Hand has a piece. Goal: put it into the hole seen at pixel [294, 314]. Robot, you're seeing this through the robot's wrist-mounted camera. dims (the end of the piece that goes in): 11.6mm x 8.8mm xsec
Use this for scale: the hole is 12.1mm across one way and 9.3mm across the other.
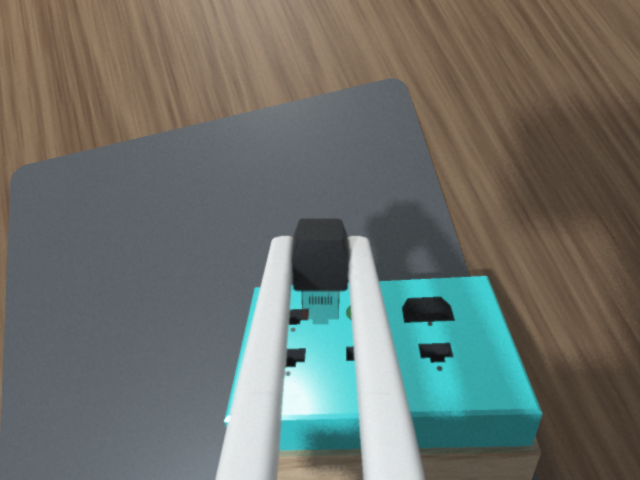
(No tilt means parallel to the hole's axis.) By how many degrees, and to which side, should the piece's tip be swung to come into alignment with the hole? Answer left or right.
5 degrees, right

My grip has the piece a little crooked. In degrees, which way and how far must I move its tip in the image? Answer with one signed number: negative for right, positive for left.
-5°

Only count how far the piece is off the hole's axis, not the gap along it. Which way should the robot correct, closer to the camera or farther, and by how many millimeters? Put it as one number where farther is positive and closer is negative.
+34 mm

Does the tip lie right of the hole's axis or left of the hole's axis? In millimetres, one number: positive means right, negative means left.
9

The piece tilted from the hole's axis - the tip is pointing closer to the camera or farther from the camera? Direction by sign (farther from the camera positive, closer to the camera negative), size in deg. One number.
1

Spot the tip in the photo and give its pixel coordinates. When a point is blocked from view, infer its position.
(320, 312)

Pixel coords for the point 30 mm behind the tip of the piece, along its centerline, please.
(320, 237)

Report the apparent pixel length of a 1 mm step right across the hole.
2.4

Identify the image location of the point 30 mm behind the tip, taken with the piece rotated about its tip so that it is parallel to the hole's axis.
(310, 237)

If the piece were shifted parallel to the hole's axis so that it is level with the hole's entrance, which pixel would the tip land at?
(329, 376)

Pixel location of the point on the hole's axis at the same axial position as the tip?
(283, 254)
